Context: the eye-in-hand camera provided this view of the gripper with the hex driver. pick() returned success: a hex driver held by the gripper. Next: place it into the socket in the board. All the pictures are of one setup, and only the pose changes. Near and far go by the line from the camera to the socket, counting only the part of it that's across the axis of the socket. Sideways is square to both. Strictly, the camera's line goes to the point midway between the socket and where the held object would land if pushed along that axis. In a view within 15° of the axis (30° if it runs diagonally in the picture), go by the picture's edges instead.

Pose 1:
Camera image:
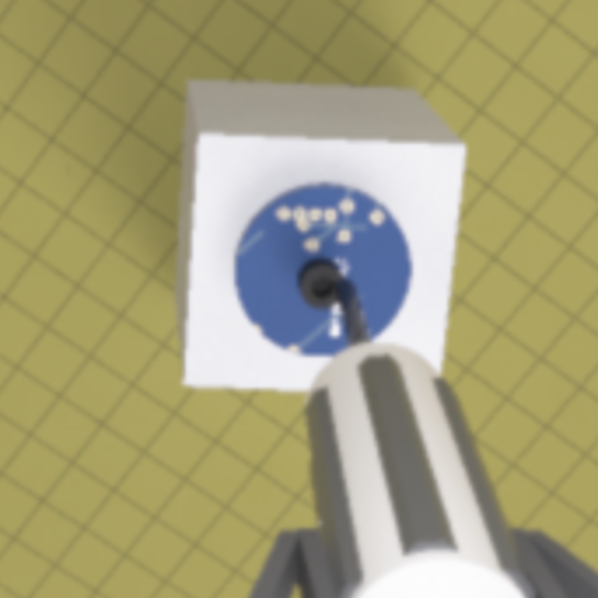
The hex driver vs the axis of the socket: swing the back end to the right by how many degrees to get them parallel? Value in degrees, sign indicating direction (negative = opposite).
3

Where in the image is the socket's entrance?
(323, 288)

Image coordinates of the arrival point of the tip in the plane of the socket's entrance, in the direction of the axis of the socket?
(339, 274)

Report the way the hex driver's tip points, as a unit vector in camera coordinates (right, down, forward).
[0.05, -0.33, 0.94]

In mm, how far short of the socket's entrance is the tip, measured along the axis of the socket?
6.4 mm

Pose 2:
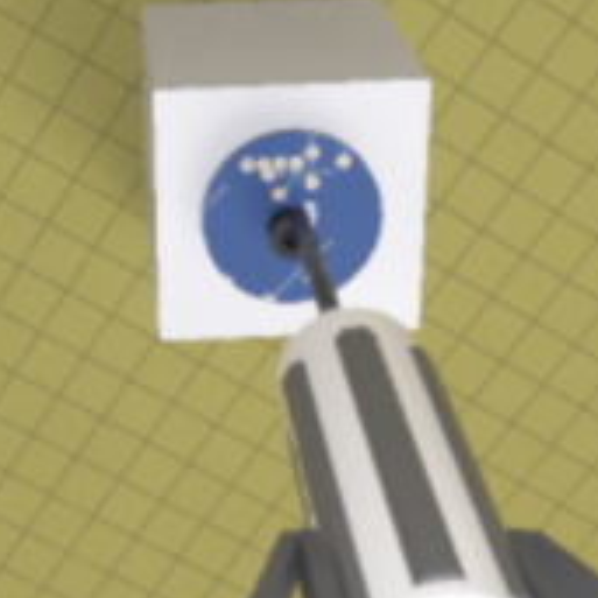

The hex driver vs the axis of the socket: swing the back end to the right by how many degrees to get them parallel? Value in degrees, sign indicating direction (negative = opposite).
0

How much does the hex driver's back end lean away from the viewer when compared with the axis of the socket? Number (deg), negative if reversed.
0

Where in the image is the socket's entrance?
(293, 239)

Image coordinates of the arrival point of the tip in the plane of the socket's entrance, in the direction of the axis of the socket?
(296, 206)

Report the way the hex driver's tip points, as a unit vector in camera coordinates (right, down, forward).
[-0.03, -0.45, 0.89]

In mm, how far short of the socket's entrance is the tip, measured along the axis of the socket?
2.8 mm

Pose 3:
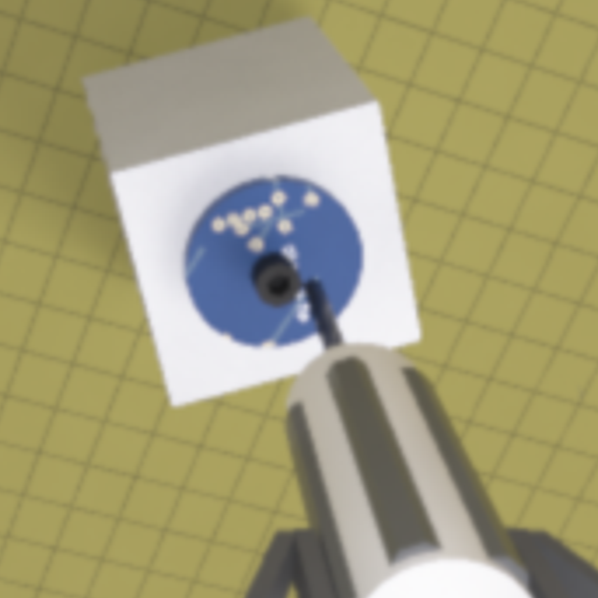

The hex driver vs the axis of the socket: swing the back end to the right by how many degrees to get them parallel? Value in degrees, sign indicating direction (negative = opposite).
2

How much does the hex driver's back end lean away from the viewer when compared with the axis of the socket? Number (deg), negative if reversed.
-9

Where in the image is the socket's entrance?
(279, 286)

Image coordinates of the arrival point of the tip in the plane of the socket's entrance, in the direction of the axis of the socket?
(309, 280)

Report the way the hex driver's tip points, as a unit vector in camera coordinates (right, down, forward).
[0.00, -0.33, 0.94]

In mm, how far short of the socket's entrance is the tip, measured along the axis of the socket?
2.3 mm

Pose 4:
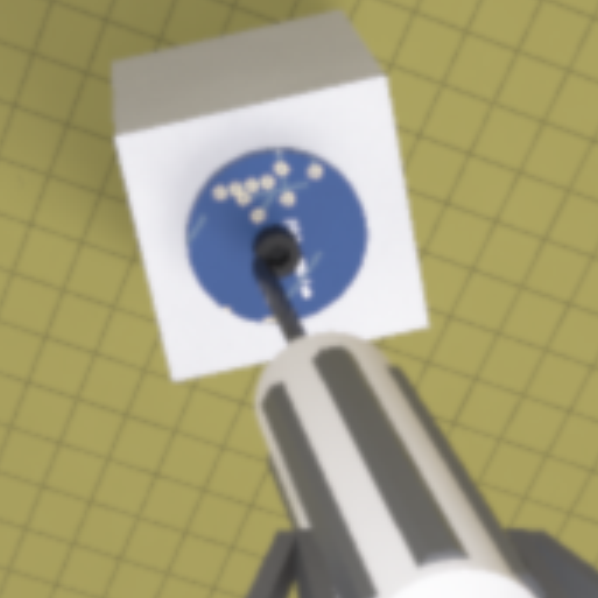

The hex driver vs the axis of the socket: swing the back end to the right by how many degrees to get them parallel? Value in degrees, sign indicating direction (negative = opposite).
-4

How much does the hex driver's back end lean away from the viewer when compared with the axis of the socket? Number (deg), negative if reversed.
0

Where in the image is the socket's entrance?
(278, 257)

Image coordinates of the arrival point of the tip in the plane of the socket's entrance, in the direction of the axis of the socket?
(258, 260)

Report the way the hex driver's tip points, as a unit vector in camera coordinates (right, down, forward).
[-0.08, -0.37, 0.93]

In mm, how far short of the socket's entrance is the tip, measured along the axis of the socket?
1.8 mm

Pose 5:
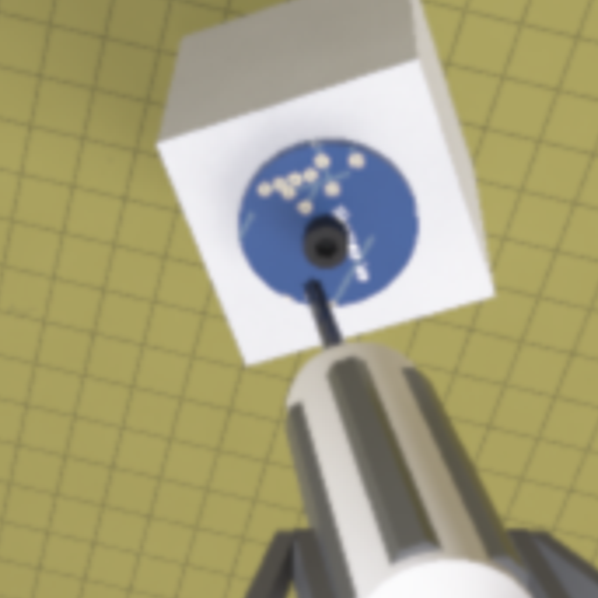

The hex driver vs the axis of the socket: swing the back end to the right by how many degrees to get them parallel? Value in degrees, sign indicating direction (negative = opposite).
-7

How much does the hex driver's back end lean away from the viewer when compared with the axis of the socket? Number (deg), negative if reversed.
-11

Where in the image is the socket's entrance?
(326, 248)

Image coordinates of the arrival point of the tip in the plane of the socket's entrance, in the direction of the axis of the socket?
(313, 269)

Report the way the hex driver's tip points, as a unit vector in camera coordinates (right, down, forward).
[0.00, -0.33, 0.94]

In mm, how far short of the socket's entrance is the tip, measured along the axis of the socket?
5.6 mm
